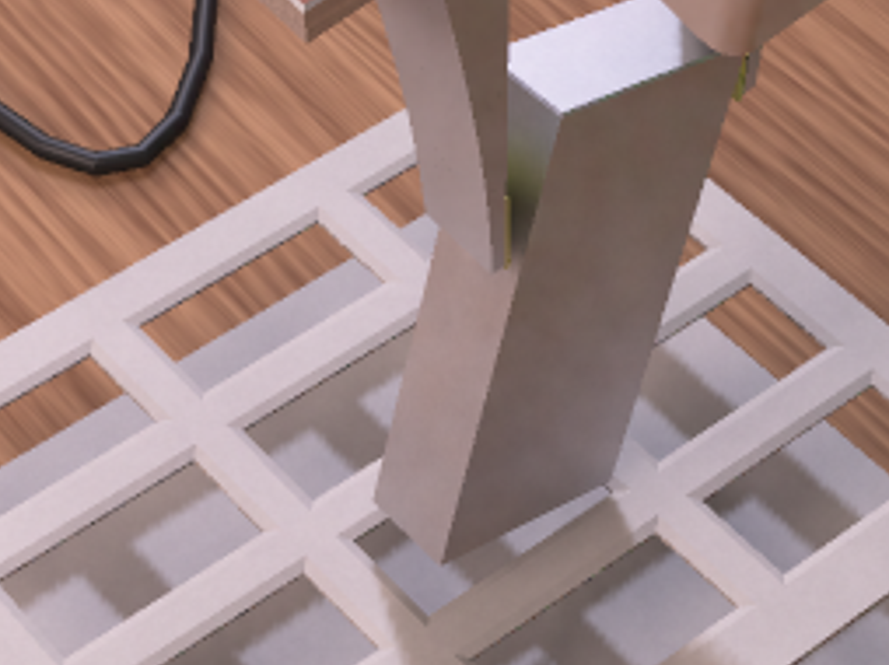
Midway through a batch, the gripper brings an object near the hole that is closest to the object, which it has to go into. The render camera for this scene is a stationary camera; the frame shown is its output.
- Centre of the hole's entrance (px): [484, 512]
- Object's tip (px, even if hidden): [492, 493]
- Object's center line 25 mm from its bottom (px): [528, 364]

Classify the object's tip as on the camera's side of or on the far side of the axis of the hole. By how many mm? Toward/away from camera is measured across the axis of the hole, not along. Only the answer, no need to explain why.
0.8 mm to the far side

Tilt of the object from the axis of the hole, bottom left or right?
Left

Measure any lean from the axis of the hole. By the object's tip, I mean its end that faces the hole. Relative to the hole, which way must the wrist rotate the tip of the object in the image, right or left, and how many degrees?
Right, 6 degrees
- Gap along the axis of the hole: 3.7 mm
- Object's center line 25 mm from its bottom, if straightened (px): [506, 383]
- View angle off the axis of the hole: 37°
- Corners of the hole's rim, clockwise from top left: [352, 537], [537, 417], [614, 488], [428, 613]

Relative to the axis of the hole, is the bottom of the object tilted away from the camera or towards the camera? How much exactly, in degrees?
10° towards

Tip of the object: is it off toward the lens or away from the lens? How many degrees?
Toward the lens, 10°
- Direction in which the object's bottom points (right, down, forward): [-0.14, 0.77, 0.63]
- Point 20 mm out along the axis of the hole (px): [494, 427]
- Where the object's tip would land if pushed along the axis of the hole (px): [490, 509]
